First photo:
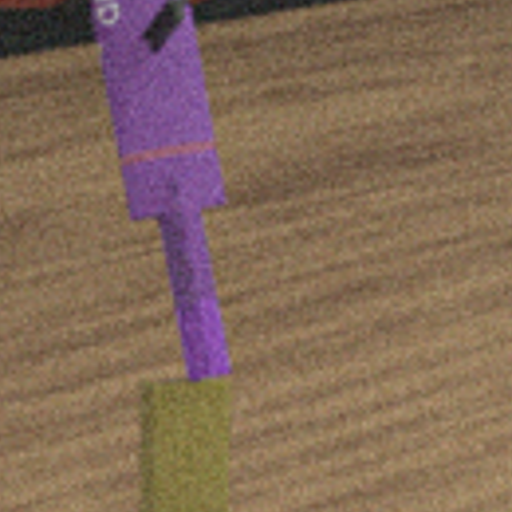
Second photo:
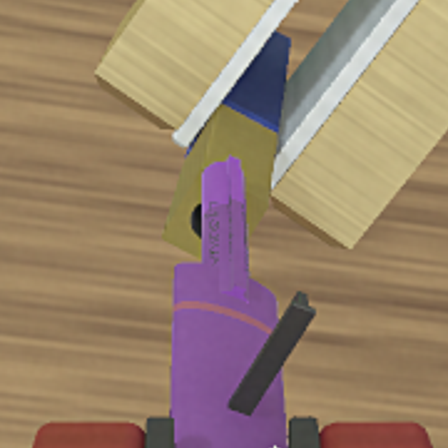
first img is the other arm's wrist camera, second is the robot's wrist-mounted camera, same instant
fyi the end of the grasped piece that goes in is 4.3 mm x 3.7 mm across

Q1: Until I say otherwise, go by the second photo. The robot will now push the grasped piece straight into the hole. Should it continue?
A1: No. Tilt the grasped piece's rear end 8° left and 8° towards the camera, pivoting on its tip. Roll it 3° clockwise, as seen from its rear end. Move the grasped piece 4.5 mm away from the camera. Then slide it straight in.
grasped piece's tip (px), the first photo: (209, 377)
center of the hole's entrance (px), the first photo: (183, 380)
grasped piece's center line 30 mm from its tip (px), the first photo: (144, 27)
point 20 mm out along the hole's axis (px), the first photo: (184, 149)
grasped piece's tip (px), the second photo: (222, 178)
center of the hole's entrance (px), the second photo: (214, 221)
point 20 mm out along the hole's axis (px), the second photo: (186, 346)
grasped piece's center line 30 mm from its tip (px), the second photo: (229, 438)
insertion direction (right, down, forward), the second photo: [0.11, -0.35, 0.93]
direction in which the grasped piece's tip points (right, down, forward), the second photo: [0.00, -0.50, 0.87]
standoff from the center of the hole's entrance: 0.5 mm
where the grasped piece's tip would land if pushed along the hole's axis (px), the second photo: (223, 175)
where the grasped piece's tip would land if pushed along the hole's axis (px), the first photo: (209, 382)
